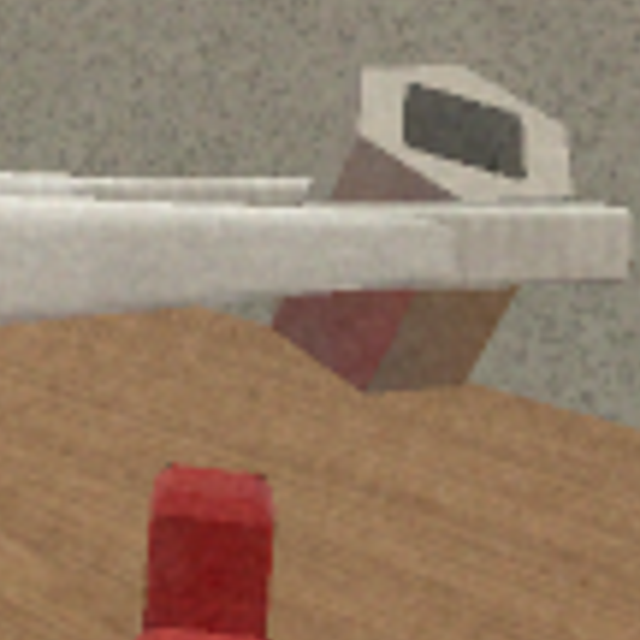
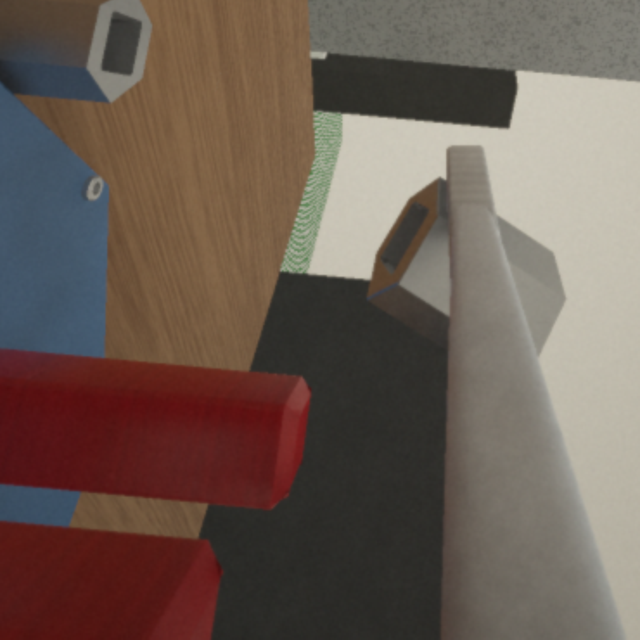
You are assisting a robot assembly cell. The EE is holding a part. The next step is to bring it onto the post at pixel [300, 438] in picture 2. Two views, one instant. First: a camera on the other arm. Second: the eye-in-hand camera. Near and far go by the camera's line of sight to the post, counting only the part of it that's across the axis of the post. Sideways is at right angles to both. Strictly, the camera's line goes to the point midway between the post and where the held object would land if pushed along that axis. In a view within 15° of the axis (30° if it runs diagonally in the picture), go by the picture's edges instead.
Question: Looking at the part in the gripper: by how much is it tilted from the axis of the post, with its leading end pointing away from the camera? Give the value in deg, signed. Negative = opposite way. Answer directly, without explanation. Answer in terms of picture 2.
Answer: -22
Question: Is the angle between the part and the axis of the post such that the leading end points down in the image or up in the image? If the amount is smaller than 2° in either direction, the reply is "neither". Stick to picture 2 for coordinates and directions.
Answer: Up
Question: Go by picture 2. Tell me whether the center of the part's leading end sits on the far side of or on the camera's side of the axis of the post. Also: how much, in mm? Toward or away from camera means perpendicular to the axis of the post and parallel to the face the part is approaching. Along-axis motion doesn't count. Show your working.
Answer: Picture 2: leading end at [403, 235], post at [300, 438]
Picture 1: leading end at [366, 322], post at [214, 481]
Let g be the gap along the axis, d the offset away from picture 2's camera, and s the offset downward in picture 2
s ≈ -31.2 mm
In picture 2 it looks 12.7 mm out along the axis: 0.99 g + 0.13 d + 0.02 s = 12.7
In picture 1 it looks 16.0 mm across the axis (right is positive): 0.98 d - 0.22 s = 16.0
Solving: g = 12.2 mm, d = 9.3 mm
=> 9.3 mm to the far side
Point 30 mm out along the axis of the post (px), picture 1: [234, 205]
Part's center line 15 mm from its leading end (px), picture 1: [414, 227]
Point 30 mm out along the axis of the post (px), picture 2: [499, 457]
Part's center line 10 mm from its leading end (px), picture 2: [445, 262]
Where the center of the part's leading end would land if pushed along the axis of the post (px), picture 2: [340, 229]
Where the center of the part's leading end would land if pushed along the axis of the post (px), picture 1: [357, 421]
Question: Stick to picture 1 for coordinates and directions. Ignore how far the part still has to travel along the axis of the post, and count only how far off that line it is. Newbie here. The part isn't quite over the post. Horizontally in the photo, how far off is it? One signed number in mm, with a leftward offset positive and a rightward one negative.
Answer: -14.9 mm
